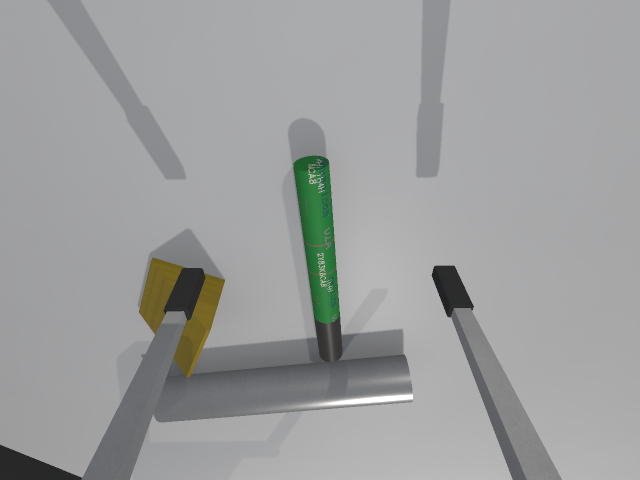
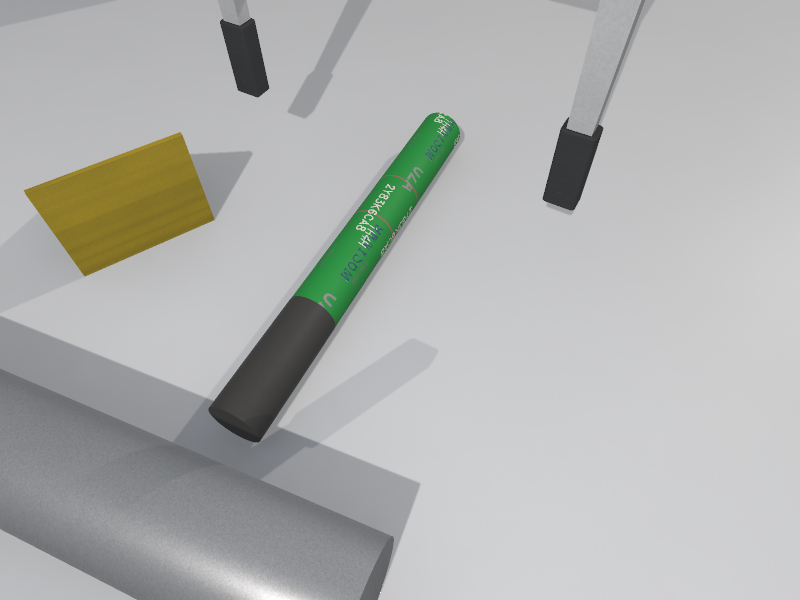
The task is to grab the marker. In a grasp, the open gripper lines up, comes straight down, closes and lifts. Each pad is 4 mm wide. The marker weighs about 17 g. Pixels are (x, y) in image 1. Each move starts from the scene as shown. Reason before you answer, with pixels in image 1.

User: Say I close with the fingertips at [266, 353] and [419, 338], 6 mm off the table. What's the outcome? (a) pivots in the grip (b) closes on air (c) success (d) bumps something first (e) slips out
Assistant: Way in: clear.
The fingers overlap it by 10 mm from their tips.
Width at the pads: 15 mm
Once gripped, the pads press on it head-on.
Weight: about 17 g
Center of mass: [323, 278], 67 mm horizontally from the middle of where it's gripped
The pads can hold that.
Answer: c

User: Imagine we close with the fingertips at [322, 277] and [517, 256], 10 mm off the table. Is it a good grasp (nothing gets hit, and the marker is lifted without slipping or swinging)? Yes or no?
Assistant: Way in: a finger hits the marker at [322, 288].
Answer: No

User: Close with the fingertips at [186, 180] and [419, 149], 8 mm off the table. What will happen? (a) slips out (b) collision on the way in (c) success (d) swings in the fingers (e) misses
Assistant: Way in: clear.
The fingers overlap it by 8 mm from their tips.
Width at the pads: 15 mm
Once gripped, the pads press on it about 5° from head-on.
Weight: about 17 g
Center of mass: [323, 278], 70 mm horizontally from the middle of where it's gripped
The pads can hold that.
Answer: c

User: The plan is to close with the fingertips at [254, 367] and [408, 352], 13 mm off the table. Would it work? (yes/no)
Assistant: Way in: clear.
The fingers overlap it by 3 mm from their tips.
They meet a corner or a slope.
That's too steep for friction to hold.
Answer: no

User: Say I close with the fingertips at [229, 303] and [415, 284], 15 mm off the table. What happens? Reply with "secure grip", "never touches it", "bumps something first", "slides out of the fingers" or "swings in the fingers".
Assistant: Way in: a finger hits the wedge at [205, 332].
Answer: bumps something first
